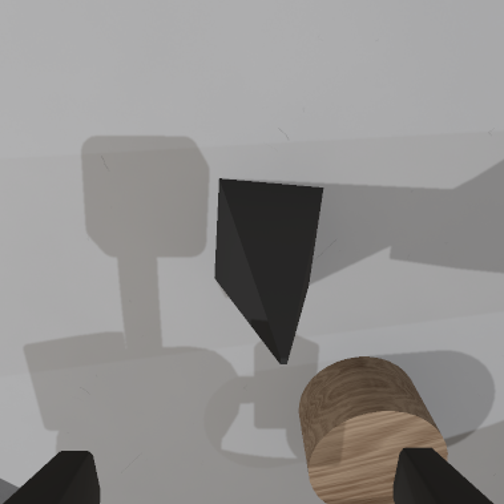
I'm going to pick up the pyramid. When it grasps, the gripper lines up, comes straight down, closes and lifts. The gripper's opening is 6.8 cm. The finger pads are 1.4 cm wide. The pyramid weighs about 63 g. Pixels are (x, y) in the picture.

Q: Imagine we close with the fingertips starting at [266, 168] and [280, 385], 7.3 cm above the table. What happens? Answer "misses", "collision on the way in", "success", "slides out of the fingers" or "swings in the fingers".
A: success
